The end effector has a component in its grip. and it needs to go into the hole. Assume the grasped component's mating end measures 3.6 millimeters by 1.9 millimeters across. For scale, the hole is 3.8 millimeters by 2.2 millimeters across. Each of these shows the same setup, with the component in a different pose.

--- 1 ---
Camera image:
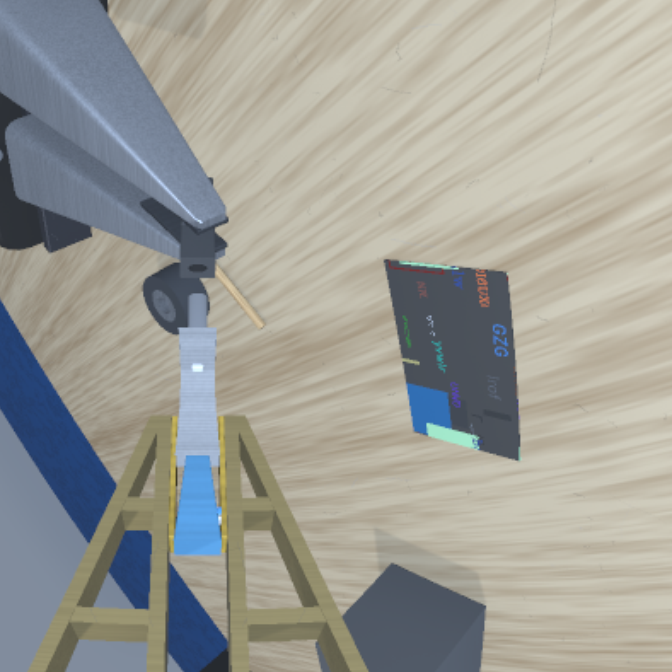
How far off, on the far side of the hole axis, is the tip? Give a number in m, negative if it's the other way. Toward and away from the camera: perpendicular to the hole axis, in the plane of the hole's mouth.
0.0000
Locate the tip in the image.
(197, 296)
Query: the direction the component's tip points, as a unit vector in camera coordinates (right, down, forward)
[0.00, -0.65, 0.76]

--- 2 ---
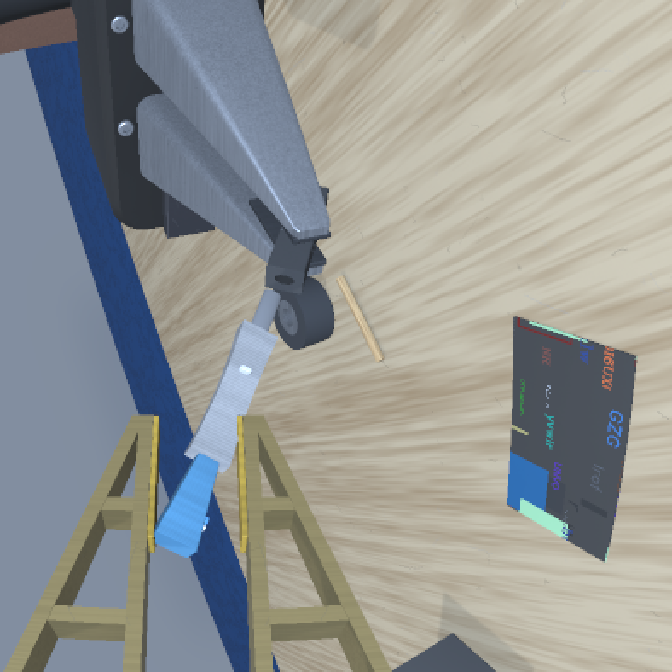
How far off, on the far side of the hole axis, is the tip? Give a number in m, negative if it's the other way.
0.0041
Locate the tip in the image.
(272, 293)
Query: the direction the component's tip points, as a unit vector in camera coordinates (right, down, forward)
[0.34, -0.68, 0.65]

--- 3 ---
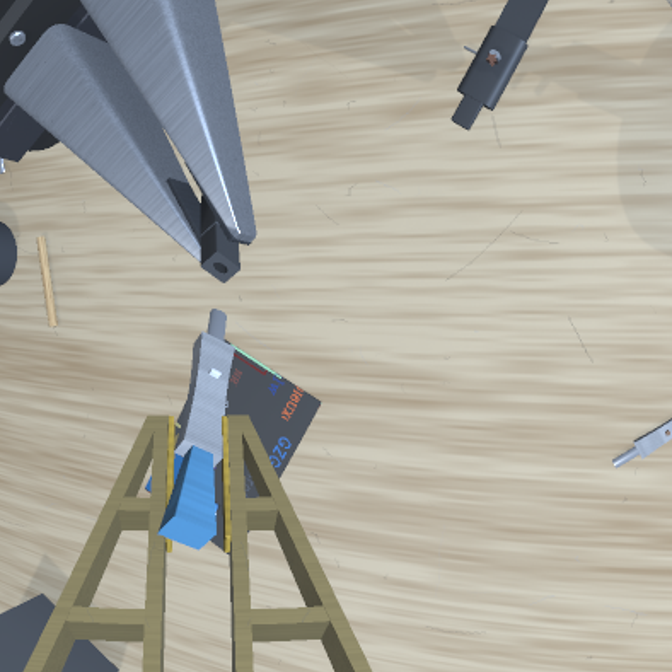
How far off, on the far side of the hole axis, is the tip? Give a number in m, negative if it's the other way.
-0.0007
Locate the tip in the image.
(218, 313)
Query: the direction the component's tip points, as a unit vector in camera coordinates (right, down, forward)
[0.11, -0.53, 0.84]

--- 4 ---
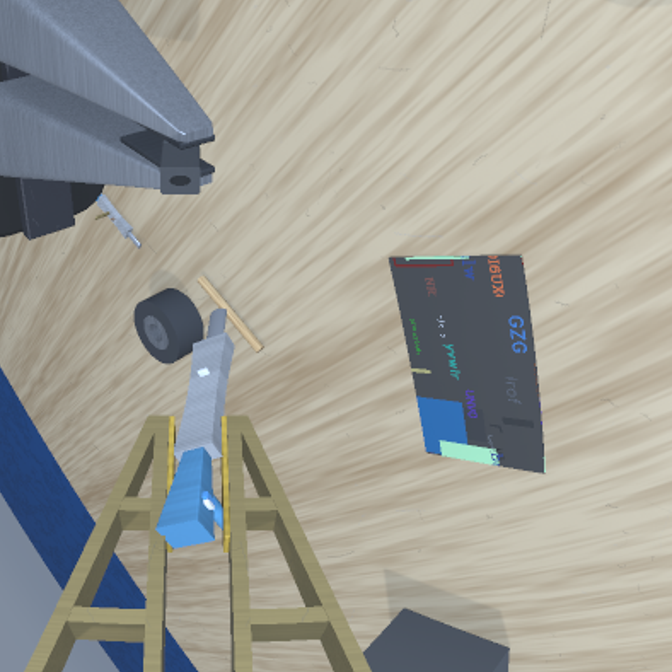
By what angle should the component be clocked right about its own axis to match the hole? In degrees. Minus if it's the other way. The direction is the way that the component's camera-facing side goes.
28
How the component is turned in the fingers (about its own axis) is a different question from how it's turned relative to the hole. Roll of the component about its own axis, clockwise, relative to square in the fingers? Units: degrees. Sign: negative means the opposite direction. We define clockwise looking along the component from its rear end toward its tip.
-28
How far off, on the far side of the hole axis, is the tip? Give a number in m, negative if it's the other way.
0.0276
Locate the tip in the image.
(218, 312)
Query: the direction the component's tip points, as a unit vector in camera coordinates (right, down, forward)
[0.11, -0.54, 0.84]

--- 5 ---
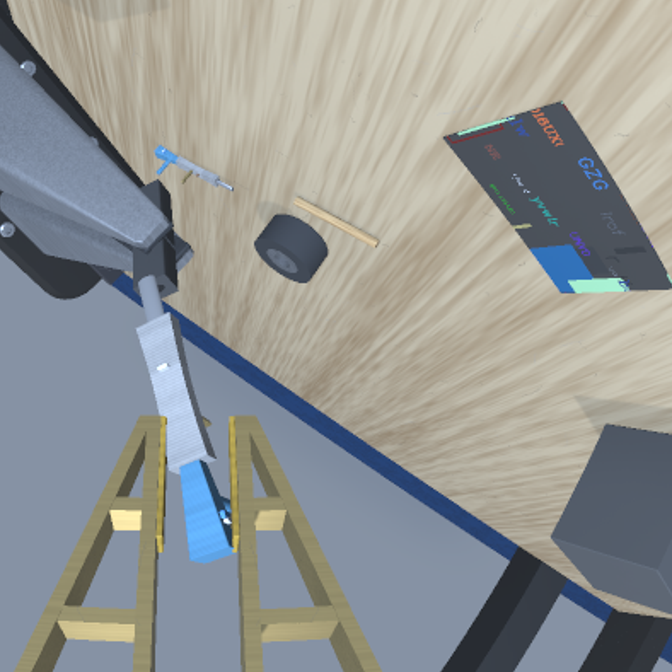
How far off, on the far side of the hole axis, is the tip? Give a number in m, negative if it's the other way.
-0.0037
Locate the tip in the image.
(146, 279)
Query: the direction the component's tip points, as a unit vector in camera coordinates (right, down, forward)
[-0.24, -0.77, 0.59]

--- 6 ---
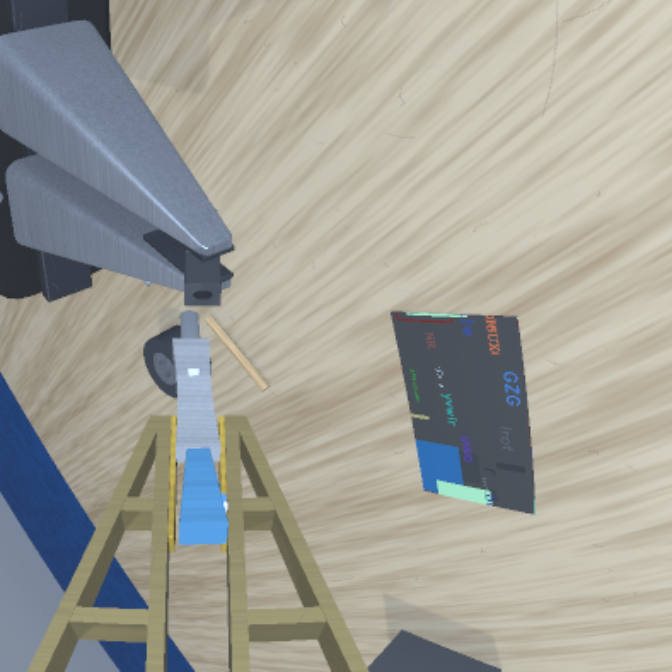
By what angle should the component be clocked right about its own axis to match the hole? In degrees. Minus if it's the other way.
-1
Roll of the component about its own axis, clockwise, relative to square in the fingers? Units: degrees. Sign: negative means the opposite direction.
1
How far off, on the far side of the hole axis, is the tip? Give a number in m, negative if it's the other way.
0.0046
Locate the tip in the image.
(189, 314)
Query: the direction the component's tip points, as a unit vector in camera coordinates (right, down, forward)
[-0.05, -0.52, 0.85]
